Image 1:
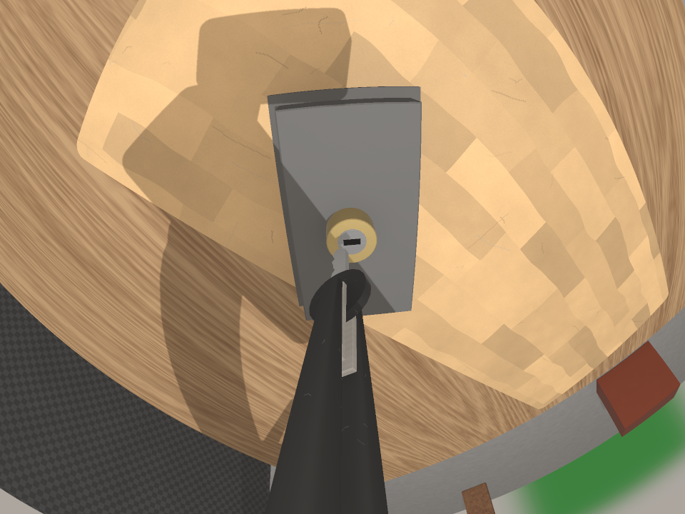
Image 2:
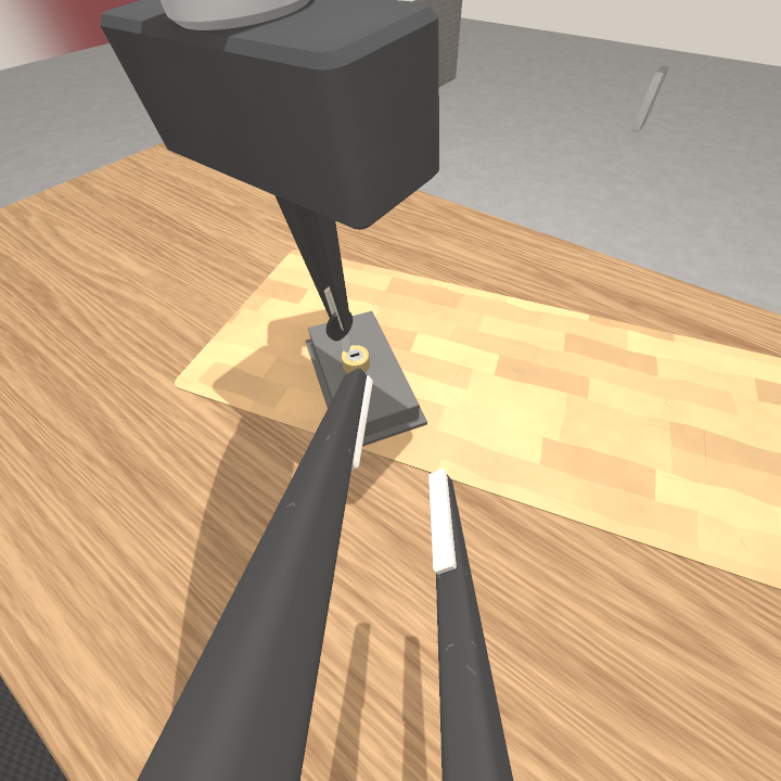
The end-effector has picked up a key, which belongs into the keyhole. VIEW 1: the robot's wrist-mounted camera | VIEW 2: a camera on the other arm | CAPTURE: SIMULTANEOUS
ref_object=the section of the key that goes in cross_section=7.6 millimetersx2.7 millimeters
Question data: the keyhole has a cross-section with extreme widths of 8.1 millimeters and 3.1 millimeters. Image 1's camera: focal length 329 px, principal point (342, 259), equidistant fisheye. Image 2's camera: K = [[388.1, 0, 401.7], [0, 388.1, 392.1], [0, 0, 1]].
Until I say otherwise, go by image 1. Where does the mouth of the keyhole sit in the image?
(352, 242)
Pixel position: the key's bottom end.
(339, 251)
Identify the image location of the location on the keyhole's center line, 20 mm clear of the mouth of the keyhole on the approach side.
(356, 266)
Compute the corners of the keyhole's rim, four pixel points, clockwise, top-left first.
(343, 239), (360, 238), (360, 244), (343, 245)
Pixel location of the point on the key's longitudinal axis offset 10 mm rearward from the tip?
(339, 264)
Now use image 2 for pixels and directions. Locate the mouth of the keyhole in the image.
(355, 355)
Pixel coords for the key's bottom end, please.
(347, 351)
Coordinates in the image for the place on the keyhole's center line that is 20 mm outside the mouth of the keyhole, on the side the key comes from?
(352, 338)
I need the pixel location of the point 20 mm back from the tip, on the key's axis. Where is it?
(342, 335)
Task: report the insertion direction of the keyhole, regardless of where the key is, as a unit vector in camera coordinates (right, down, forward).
[0.01, 0.59, 0.81]
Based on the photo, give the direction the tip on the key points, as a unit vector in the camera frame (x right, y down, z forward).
[0.06, 0.56, 0.83]
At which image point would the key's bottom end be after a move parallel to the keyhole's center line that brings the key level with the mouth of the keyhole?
(348, 357)
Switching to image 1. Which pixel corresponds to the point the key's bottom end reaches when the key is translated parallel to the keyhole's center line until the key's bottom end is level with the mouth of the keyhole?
(338, 243)
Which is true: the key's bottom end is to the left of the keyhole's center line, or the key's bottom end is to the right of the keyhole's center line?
Left
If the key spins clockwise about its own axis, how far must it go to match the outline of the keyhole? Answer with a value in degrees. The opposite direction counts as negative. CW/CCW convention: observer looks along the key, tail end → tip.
30
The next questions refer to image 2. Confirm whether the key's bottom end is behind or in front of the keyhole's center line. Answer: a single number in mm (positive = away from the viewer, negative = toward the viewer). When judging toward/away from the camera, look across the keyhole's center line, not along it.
-1
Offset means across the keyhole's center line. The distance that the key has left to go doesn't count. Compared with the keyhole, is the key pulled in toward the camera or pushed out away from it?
Pulled in
